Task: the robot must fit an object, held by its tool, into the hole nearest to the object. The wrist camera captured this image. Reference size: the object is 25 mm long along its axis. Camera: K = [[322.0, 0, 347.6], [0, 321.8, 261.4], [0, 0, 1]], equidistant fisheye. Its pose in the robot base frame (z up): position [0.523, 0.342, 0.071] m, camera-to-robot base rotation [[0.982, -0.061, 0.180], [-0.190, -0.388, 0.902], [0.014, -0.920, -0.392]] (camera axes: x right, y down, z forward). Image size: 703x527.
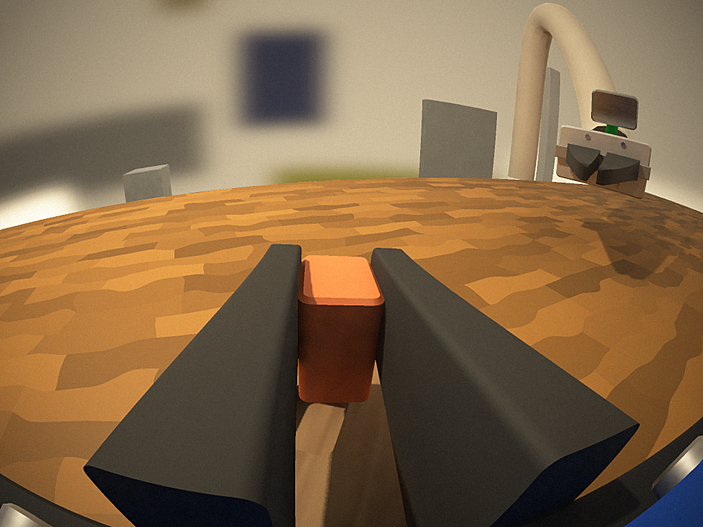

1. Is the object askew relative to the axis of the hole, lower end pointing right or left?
left
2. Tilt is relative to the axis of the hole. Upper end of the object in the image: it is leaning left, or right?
right
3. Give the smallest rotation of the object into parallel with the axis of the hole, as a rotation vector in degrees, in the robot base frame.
[0, -4, 0]
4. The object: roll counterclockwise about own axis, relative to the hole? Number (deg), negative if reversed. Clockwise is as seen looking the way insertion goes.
19
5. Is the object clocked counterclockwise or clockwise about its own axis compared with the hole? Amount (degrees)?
19° counterclockwise
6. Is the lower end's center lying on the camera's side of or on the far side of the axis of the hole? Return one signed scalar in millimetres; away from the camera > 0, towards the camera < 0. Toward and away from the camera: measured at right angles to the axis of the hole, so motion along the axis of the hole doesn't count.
3.4
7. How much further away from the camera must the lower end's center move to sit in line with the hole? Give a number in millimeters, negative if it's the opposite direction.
-3.4
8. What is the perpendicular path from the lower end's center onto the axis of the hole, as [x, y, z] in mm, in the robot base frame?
[-5.7, -2.9, 0.0]
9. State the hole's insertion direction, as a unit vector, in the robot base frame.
[0.00, 0.00, -1.00]
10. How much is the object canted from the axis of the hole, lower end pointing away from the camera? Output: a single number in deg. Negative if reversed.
0
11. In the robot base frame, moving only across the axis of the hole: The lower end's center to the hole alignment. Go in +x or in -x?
-x
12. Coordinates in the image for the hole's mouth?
(311, 416)
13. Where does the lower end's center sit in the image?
(332, 372)
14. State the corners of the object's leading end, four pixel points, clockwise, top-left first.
(304, 347), (355, 348), (365, 401), (303, 402)
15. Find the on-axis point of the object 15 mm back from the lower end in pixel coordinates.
(335, 319)
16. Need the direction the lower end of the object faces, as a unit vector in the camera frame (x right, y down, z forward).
[-0.08, 0.92, 0.38]
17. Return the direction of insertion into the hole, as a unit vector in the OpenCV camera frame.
[-0.01, 0.92, 0.39]
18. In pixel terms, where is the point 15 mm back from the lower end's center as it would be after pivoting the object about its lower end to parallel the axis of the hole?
(331, 319)
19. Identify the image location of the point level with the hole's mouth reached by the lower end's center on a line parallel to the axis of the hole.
(332, 405)
